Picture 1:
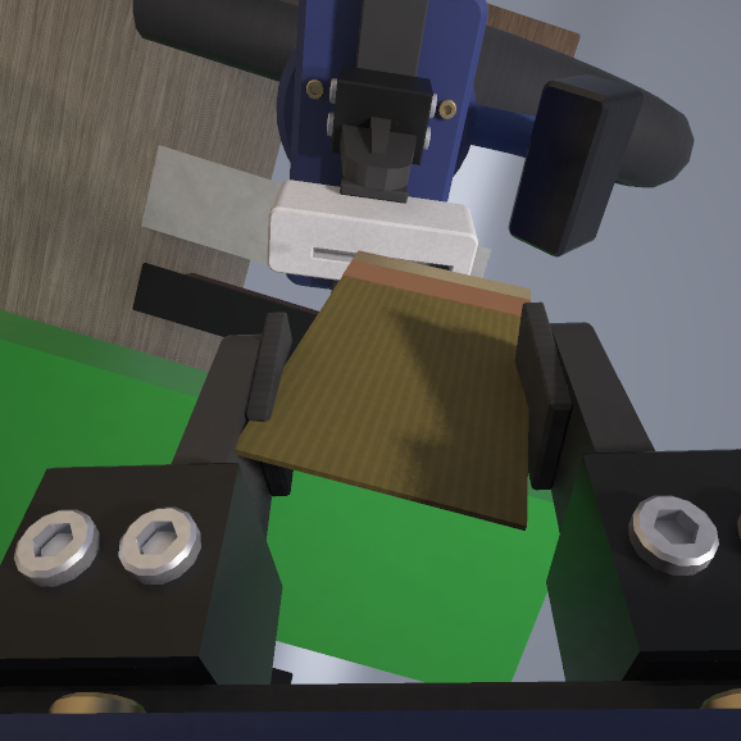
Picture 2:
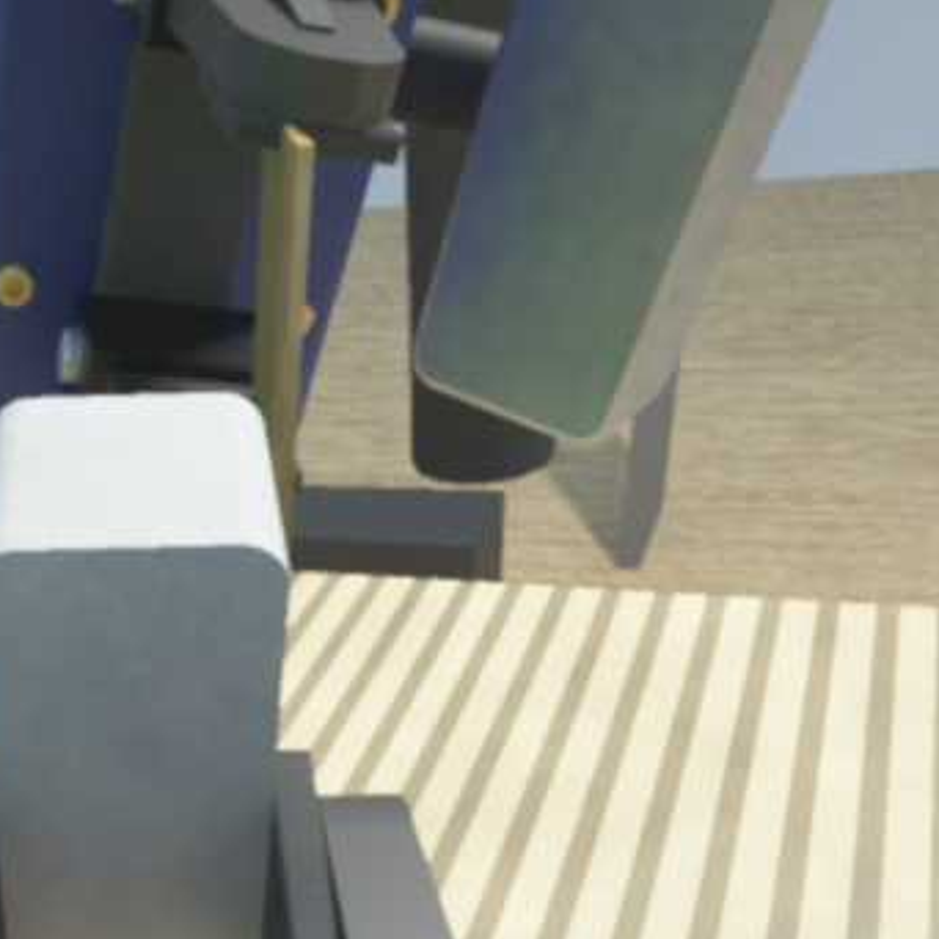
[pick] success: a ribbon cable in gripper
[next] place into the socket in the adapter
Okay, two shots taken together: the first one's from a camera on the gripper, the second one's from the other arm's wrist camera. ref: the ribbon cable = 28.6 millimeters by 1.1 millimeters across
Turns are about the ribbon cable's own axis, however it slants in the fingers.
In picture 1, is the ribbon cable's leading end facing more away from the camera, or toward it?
Away
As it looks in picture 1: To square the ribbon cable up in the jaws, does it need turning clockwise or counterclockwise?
Counterclockwise
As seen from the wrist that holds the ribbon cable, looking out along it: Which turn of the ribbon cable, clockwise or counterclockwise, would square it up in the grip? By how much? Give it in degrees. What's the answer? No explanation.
Counterclockwise, 11°
